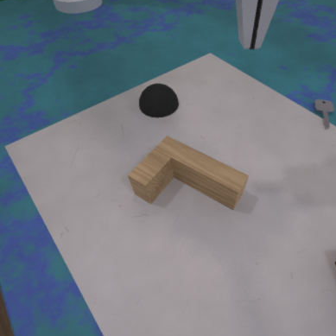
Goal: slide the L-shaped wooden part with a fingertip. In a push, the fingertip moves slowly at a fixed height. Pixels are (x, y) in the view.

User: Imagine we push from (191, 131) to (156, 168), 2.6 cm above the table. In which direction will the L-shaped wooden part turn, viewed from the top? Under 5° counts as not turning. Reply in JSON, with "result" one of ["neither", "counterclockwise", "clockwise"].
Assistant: {"result": "counterclockwise"}
